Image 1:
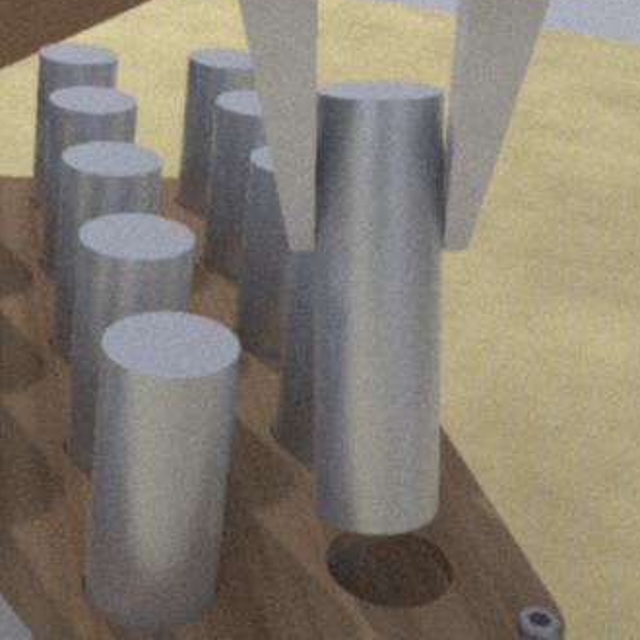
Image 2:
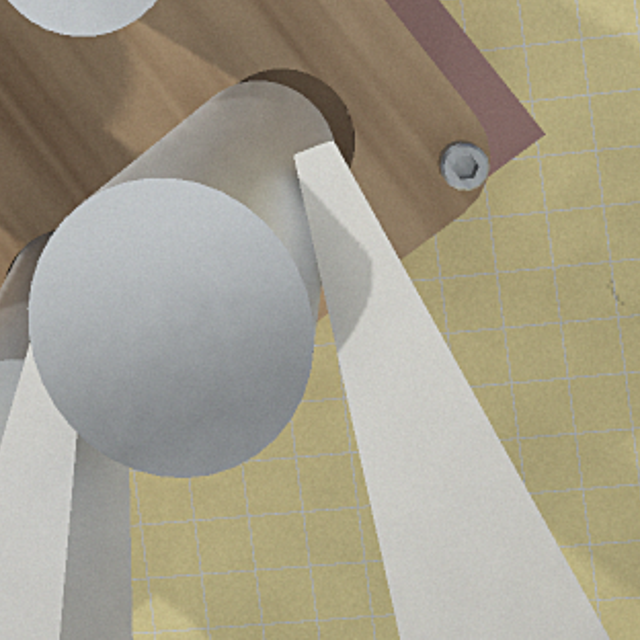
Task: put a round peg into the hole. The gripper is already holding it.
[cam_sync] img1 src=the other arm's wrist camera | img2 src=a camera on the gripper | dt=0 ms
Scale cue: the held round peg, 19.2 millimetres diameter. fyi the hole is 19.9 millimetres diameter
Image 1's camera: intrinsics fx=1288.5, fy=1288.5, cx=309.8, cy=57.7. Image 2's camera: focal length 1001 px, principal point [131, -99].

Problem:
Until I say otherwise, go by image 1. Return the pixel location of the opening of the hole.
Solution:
[388, 565]
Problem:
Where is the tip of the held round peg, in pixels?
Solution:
[375, 503]
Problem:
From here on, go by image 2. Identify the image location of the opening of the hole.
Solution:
[282, 140]
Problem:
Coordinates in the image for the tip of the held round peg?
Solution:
[260, 156]
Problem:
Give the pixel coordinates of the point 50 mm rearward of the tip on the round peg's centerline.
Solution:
[200, 264]
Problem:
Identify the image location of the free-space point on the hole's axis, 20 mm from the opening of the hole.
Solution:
[294, 181]
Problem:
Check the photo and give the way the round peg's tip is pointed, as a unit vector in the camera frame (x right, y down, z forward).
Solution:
[0.22, 0.07, 0.97]
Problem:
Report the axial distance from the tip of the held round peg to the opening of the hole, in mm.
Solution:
9.5 mm
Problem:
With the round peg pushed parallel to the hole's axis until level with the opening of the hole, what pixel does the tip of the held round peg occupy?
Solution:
[257, 138]
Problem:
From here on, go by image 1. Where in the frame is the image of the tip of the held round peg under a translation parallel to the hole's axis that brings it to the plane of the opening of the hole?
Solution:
[368, 556]
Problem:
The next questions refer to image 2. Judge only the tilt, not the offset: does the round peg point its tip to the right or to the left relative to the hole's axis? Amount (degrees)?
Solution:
Right, 8.3°
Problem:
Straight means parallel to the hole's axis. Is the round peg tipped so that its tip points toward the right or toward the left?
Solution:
Its tip points toward the right.
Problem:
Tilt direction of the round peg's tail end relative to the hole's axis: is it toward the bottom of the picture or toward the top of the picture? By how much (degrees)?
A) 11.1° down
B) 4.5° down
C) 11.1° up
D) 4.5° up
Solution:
D
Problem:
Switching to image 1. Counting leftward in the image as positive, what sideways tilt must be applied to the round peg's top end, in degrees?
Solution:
-6.8°
